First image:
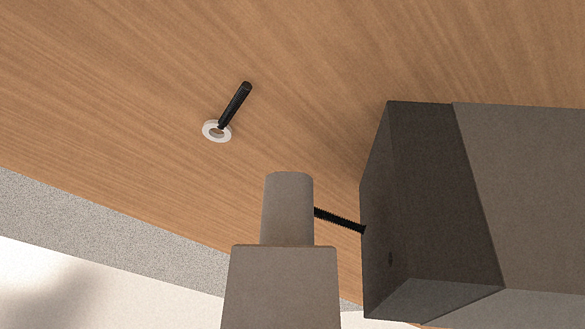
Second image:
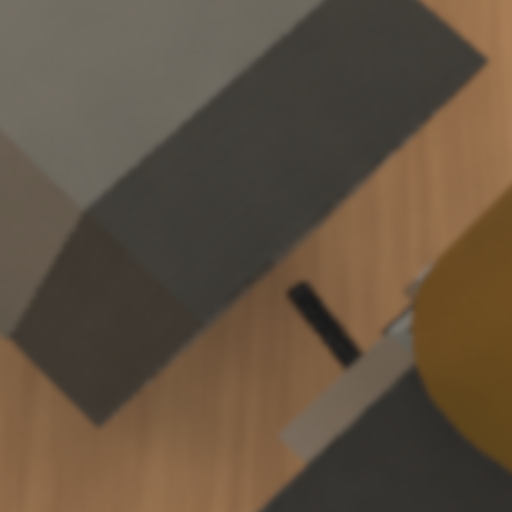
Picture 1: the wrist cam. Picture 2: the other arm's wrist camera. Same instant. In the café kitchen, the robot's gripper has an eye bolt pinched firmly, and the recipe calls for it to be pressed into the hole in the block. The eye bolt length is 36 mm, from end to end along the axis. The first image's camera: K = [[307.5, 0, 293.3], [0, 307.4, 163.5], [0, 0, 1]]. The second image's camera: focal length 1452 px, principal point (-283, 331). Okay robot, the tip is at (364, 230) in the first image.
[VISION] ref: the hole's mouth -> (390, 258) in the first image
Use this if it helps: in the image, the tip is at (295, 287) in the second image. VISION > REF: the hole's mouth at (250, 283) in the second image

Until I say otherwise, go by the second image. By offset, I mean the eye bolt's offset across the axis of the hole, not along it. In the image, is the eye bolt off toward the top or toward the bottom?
Top
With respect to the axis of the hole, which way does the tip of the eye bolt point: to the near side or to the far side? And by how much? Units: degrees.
Near side, 16 deg
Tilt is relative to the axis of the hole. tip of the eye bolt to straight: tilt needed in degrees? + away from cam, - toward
+16°
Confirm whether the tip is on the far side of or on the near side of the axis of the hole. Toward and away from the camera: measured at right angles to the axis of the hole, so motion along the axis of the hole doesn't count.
Far side
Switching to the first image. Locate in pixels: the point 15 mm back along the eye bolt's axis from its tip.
(323, 215)
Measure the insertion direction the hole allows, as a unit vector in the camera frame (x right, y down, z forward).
[1.00, 0.07, -0.06]
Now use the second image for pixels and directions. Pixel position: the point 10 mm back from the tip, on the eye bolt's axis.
(336, 338)
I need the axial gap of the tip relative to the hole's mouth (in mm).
5 mm
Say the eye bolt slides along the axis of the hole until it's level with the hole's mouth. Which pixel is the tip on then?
(272, 265)
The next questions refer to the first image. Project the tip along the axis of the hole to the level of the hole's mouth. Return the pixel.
(378, 231)
